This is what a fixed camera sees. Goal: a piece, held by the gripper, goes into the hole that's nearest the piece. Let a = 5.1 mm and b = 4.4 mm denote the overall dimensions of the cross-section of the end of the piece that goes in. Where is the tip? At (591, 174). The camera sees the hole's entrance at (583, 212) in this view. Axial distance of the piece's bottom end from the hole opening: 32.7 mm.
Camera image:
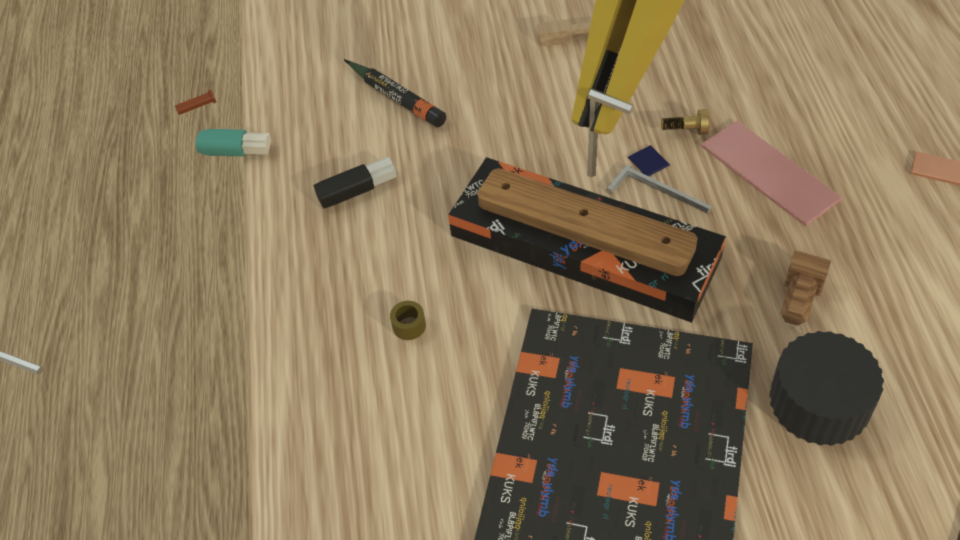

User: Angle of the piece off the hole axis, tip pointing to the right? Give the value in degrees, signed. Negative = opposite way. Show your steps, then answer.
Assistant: Tip at (591, 174)
50 mm back along its center line: (594, 103)
If it were straight, that would be at (593, 103)
The difference has a component of 1.3 px to the right
At about 2.11 px/mm, that's 1.3 / 2.11 = 0.6 mm
Its upper end leans asin(0.6 / 50) = 1° that way, so its tip points to the left
=> -1
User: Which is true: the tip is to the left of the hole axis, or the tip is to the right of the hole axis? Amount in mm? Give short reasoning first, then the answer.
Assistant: Tip at (591, 174), hole at (583, 212)
Gap along the axis ≈ 32.7 mm
Pushed straight in, it lands at (590, 214)
Its miss has a component of 6.5 px to the right
Scale that way ≈ 1.86 px/mm
Offset = 6.5 / 1.86 = 3.5 mm
=> Right, 3.5 mm
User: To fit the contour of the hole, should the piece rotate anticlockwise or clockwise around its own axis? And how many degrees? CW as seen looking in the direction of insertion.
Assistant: Unclear from this view: probably between 9 degrees clockwise and 24 degrees anticlockwise. A closer look or another angle would help.
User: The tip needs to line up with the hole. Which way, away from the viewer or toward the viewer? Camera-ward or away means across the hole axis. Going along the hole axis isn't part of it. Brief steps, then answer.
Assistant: Tip at (591, 174), hole at (583, 212)
Gap along the axis ≈ 32.7 mm
Pushed straight in, it lands at (590, 214)
Its miss has a component of 2.1 px toward the viewer
Scale that way ≈ 1.43 px/mm
Offset = 2.1 / 1.43 = 1.5 mm
=> Away
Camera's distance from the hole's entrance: 57.5 cm
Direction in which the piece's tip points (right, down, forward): [0.05, 0.60, 0.80]
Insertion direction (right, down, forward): [0.06, 0.60, 0.80]
